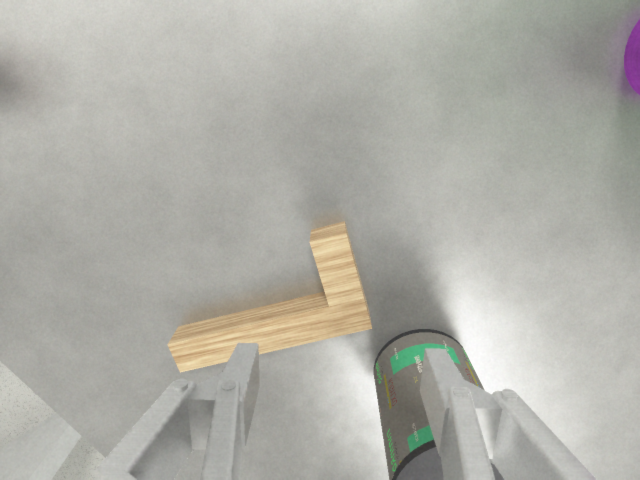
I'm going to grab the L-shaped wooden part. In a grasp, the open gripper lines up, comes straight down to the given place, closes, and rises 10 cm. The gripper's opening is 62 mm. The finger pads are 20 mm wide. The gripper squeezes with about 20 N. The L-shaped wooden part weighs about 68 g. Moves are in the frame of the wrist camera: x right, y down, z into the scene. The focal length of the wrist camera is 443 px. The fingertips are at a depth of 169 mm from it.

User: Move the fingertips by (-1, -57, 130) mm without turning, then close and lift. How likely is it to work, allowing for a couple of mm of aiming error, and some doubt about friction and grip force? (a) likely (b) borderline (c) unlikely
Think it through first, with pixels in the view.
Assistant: Open fingertips: (283, 225) and (375, 228)
Their height above the table: 8 mm
Way in: clear.
The fingers overlap it by 16 mm from their tips.
Width at the pads: 26 mm
Once gripped, the pads press on it about 10° from head-on.
Weight: about 68 g
Center of mass: (286, 312), 67 mm horizontally from the middle of where it's gripped
The pads can hold that.
Answer: a

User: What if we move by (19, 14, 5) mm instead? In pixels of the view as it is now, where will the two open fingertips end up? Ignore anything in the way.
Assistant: (310, 396) and (468, 401)

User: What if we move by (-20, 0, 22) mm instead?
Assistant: (220, 351) and (364, 355)

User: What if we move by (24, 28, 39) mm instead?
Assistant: (322, 402) and (454, 406)

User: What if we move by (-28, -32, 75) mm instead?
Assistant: (226, 269) and (339, 272)

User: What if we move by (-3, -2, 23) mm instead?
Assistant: (260, 346) and (403, 350)

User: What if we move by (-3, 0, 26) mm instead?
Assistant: (260, 348) and (401, 352)

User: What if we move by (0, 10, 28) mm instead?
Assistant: (267, 369) and (407, 373)

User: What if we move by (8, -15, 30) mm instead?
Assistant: (285, 312) and (423, 316)
